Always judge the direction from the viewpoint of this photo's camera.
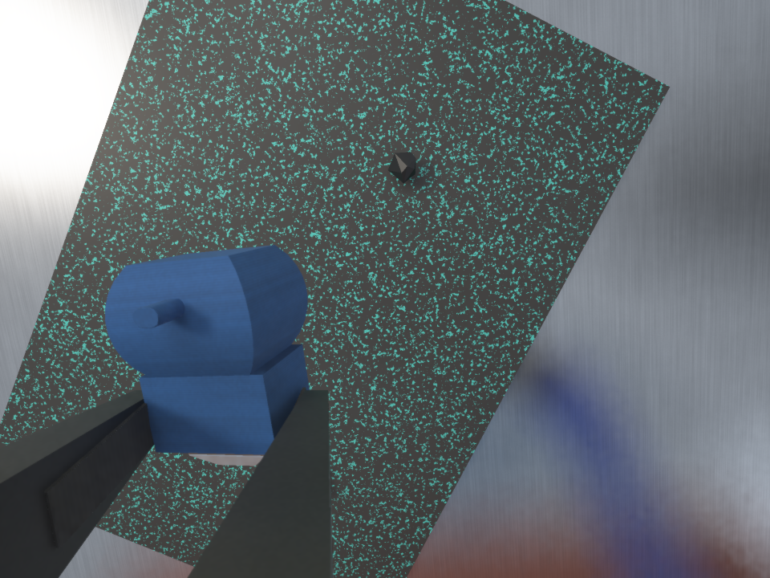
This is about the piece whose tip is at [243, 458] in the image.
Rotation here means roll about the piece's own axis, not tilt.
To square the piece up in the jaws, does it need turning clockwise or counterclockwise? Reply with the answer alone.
counterclockwise
